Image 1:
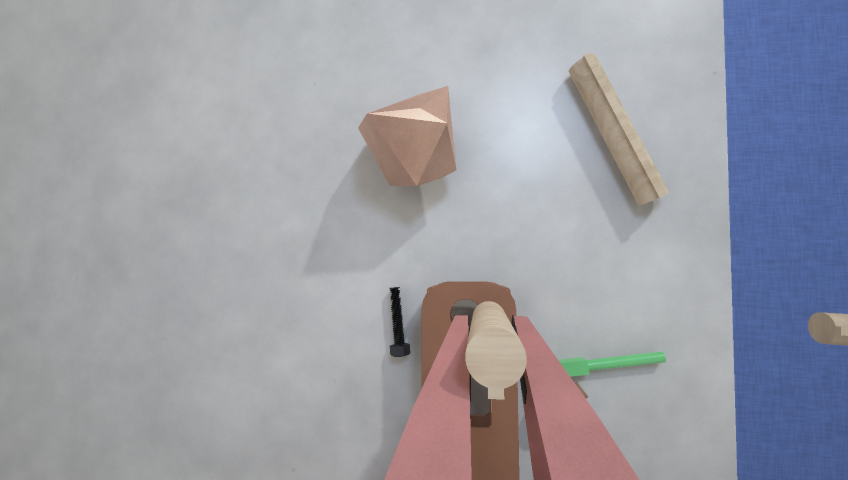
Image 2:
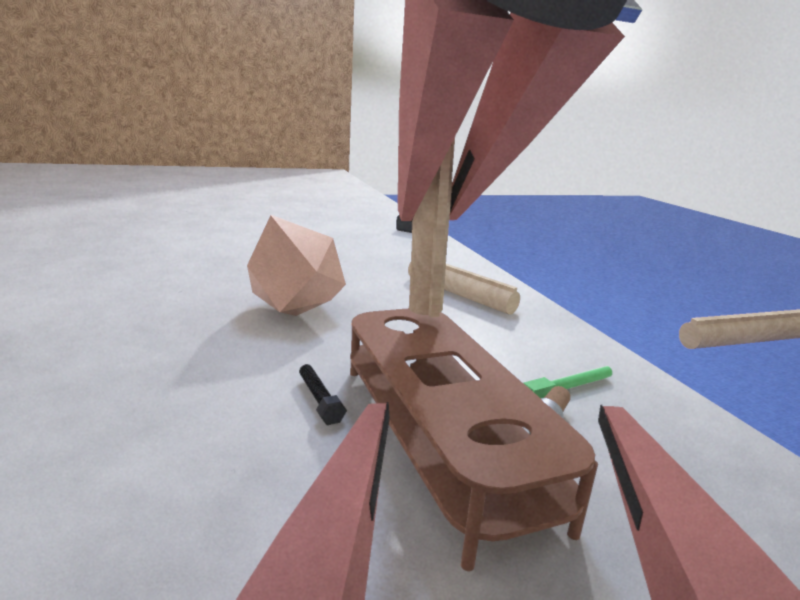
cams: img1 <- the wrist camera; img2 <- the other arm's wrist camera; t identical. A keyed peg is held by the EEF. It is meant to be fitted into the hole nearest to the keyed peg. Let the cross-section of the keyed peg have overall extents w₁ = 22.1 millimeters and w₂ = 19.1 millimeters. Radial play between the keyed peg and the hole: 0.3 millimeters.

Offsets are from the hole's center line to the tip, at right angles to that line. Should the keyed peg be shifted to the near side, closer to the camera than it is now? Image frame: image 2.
Yes
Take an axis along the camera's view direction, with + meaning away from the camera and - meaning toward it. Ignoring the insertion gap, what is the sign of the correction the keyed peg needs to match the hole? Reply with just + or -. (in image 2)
-
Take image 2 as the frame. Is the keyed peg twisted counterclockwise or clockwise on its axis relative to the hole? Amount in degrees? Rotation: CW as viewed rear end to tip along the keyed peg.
0.0 deg
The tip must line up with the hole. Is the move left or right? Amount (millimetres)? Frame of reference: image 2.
Left, 12.5 mm
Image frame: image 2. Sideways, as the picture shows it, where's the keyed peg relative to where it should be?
Too far right
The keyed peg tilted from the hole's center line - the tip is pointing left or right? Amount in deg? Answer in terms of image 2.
Right, 1.7 deg
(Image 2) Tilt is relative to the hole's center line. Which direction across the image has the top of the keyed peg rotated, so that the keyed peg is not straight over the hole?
Left
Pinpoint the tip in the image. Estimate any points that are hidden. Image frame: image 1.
[489, 317]
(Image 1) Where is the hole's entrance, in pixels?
[465, 315]
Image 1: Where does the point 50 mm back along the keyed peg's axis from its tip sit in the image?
[491, 330]
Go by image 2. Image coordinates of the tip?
[425, 308]
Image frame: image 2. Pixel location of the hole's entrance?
[401, 323]
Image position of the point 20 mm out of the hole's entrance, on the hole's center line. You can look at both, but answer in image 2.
[404, 289]
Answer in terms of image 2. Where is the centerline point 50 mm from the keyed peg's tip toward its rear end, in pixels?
[430, 220]
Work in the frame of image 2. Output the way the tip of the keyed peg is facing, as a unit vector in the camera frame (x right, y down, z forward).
[-0.04, 0.93, 0.38]
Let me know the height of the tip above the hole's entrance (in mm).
7.8 mm
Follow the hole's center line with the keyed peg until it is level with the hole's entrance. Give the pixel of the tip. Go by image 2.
[424, 321]
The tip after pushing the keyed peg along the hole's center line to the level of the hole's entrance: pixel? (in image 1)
[488, 316]
